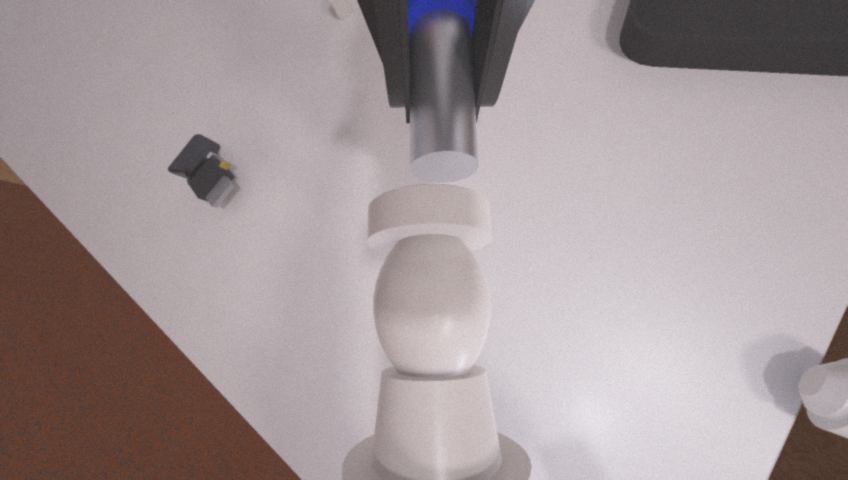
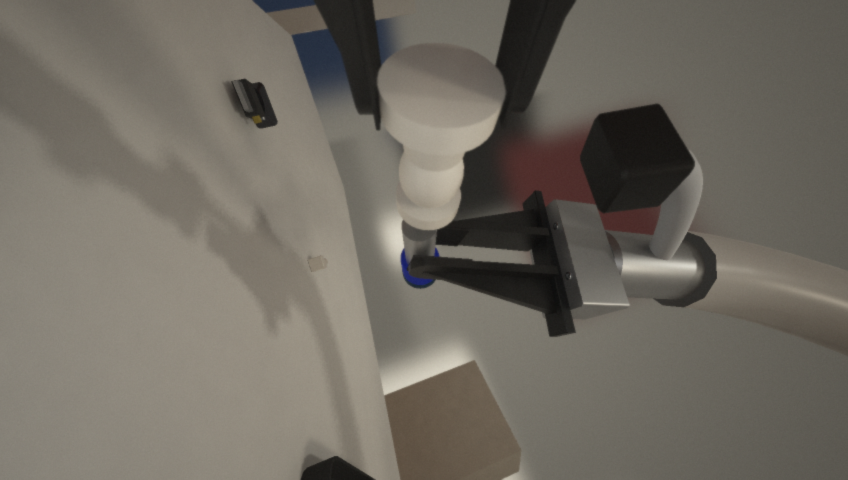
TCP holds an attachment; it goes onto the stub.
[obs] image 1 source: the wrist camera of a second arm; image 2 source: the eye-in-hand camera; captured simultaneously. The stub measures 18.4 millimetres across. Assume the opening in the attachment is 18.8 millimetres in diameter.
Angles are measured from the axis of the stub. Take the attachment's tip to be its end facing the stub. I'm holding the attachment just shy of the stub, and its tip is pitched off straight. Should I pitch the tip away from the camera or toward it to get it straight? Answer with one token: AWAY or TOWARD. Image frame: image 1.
TOWARD

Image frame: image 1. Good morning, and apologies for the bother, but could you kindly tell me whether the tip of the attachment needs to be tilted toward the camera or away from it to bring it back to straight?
Toward

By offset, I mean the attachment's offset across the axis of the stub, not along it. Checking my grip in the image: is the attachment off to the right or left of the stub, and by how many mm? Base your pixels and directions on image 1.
Left, 4.4 mm

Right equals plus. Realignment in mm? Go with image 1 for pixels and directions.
4.4 mm

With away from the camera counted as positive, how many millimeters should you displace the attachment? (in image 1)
4.4 mm

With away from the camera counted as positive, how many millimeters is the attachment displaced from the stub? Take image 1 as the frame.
-4.4 mm
